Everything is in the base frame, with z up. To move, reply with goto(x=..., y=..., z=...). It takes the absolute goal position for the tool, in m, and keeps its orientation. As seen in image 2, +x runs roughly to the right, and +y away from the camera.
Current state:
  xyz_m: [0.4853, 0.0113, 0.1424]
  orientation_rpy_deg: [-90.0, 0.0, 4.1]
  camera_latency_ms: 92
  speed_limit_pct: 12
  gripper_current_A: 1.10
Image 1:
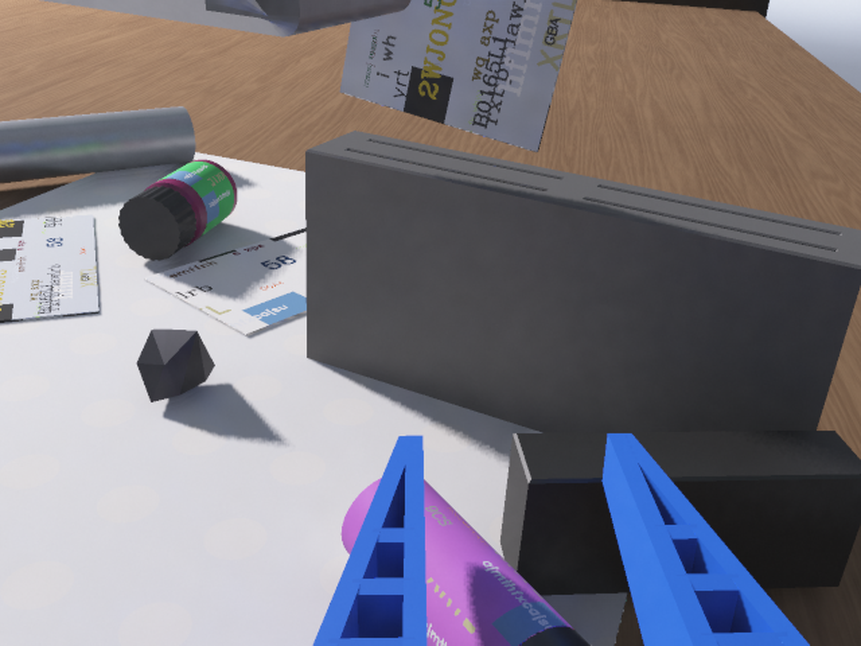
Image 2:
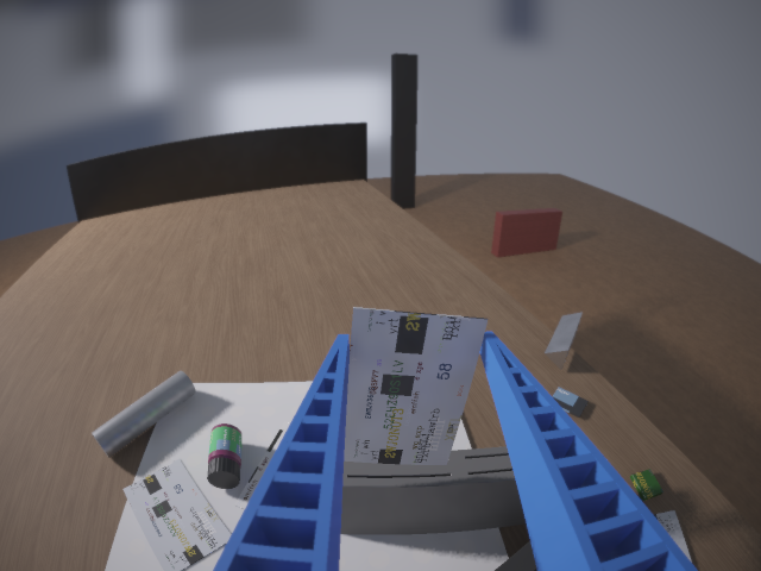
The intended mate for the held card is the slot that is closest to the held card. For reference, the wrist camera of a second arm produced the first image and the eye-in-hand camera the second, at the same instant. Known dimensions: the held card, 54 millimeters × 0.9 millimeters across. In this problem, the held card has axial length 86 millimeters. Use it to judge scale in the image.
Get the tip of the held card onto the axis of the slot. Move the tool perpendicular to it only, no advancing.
goto(x=0.4883, y=0.0108, z=0.1424)

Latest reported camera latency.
92 ms
